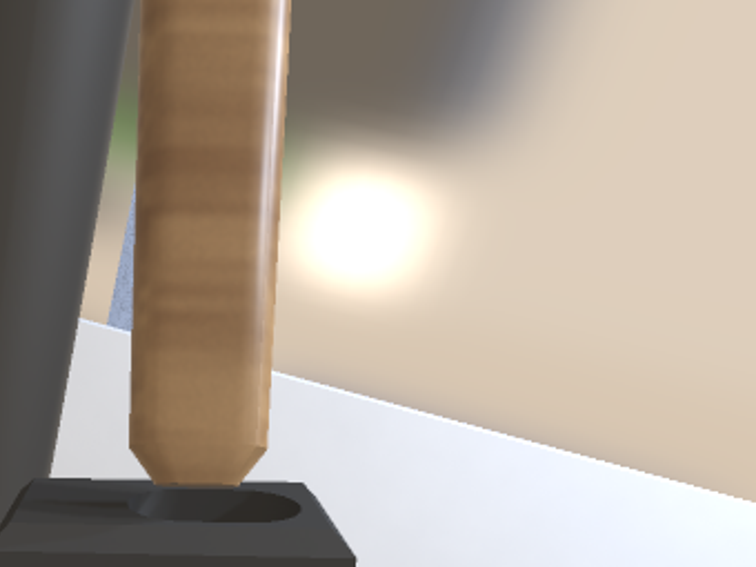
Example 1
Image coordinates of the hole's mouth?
(213, 504)
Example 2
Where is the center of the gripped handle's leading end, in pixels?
(196, 485)
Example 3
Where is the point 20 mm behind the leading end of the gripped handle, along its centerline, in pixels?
(203, 296)
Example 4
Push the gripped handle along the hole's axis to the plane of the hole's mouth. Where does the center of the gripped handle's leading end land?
(194, 510)
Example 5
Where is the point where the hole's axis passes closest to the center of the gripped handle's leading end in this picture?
(215, 480)
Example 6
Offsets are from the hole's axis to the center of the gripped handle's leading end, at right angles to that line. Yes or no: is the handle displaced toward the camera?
Yes
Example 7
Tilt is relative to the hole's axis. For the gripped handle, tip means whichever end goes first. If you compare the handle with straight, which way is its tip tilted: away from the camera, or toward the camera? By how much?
Toward the camera, 20 degrees
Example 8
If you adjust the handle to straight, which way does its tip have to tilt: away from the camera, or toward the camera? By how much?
Away from the camera, 20 degrees
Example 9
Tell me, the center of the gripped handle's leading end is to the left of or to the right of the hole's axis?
Left
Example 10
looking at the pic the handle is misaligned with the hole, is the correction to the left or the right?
to the right
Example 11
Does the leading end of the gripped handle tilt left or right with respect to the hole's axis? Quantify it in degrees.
1° right
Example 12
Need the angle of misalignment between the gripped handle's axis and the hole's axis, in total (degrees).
20
